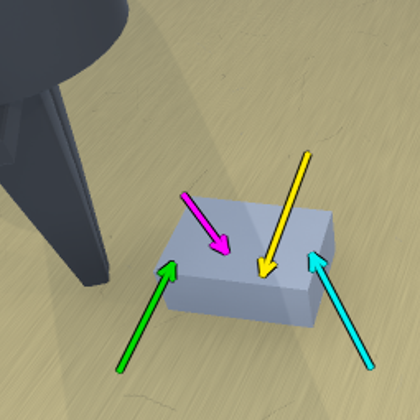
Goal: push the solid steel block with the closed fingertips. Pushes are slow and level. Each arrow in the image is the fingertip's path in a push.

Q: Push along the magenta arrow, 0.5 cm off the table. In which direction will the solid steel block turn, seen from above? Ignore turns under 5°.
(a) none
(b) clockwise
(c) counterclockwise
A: c
